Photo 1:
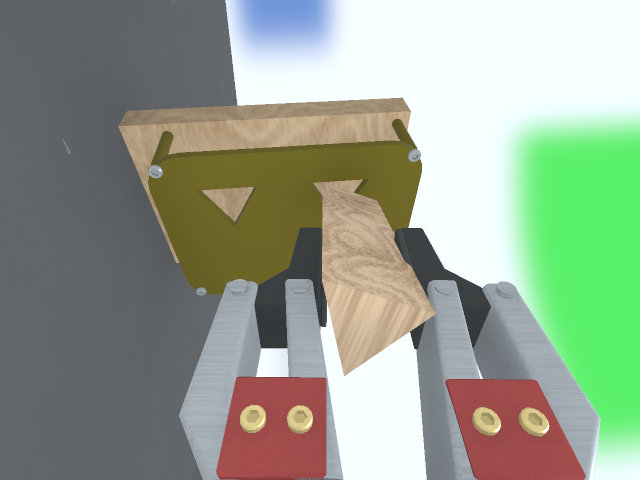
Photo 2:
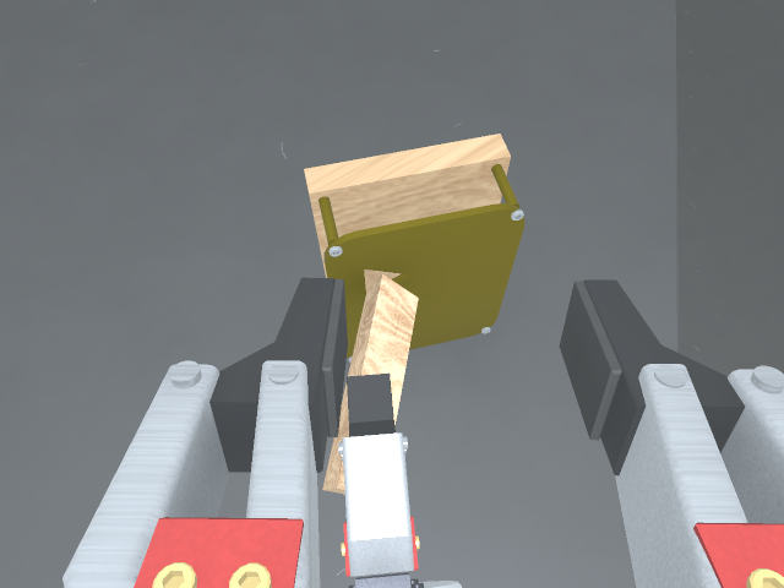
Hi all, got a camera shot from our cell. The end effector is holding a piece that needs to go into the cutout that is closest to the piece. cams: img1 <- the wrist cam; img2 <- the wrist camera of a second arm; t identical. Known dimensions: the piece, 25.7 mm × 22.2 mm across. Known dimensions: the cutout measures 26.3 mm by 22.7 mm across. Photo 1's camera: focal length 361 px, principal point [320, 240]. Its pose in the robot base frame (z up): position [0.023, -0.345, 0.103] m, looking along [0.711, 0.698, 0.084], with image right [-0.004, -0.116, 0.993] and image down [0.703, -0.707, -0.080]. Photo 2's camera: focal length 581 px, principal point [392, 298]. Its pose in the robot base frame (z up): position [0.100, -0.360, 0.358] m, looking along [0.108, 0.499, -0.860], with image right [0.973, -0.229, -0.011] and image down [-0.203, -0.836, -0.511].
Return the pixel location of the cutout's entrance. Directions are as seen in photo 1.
[339, 194]
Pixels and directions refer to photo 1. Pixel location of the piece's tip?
[344, 206]
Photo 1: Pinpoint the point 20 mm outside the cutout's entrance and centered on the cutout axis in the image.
[346, 224]
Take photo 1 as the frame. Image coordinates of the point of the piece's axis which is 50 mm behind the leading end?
[352, 250]
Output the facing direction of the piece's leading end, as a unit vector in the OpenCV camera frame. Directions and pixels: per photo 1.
[0.01, -0.37, 0.93]
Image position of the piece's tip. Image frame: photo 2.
[389, 288]
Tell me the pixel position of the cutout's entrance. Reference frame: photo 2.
[381, 281]
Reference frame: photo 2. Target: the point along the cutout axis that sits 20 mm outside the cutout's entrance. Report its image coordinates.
[390, 317]
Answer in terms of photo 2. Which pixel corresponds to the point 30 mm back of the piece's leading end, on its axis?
[376, 349]
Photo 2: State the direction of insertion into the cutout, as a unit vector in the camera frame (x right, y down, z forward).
[-0.23, -0.84, 0.50]
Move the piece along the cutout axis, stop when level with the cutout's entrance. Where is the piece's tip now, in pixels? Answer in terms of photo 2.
[386, 278]
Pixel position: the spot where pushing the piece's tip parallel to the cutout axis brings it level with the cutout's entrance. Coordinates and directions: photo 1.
[342, 198]
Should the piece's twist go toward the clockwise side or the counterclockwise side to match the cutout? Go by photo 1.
counterclockwise
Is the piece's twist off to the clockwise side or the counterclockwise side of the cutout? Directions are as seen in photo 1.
clockwise
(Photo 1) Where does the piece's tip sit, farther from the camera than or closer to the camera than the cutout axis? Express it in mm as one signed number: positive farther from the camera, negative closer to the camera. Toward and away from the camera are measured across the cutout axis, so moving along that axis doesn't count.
3
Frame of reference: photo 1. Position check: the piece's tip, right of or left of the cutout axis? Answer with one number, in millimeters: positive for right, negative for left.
1
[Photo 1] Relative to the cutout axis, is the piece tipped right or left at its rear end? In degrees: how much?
Left, 1°
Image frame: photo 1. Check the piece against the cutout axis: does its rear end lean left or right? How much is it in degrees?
Left, 1°
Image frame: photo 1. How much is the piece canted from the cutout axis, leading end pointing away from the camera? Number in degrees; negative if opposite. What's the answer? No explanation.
25
